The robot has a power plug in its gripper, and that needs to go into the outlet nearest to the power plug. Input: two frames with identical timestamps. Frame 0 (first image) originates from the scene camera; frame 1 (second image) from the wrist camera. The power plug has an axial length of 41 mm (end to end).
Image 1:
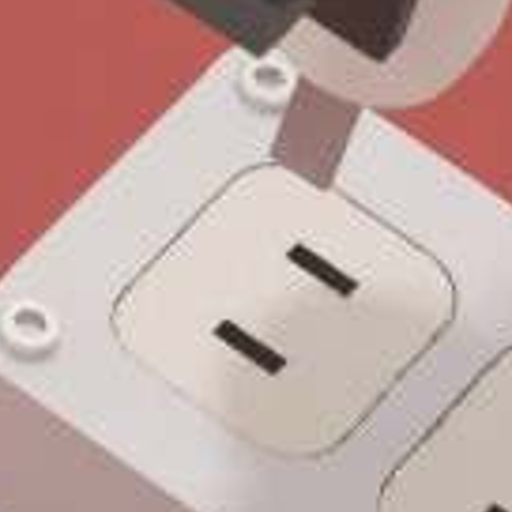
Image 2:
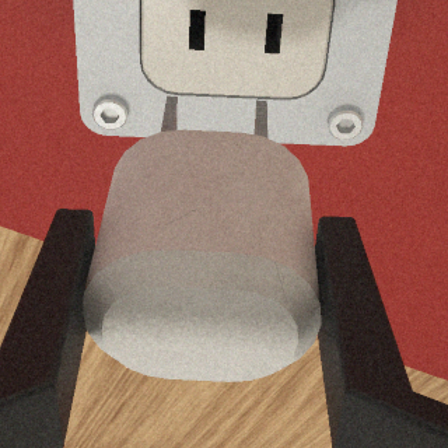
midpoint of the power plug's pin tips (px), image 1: (334,134)
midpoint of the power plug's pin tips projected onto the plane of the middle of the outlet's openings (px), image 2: (218,45)
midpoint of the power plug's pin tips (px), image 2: (216,115)
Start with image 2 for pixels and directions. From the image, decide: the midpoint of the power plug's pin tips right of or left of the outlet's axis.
left
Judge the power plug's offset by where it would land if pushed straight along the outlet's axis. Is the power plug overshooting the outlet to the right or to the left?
left
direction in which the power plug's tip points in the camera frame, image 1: [-0.22, 0.63, 0.74]
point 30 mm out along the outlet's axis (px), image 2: (236,133)
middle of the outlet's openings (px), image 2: (235,32)
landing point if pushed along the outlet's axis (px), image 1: (278,276)
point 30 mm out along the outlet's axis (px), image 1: (365,109)
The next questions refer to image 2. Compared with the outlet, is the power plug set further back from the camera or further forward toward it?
Further back
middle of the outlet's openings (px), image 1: (286,308)
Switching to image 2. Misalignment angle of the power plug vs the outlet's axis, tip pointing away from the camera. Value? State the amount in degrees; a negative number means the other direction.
0.0
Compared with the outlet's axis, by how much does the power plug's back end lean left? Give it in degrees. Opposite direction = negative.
1.3
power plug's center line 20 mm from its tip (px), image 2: (209,203)
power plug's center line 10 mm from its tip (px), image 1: (362,64)
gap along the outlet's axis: 21.6 mm
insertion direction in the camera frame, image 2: [0.00, -0.54, 0.84]
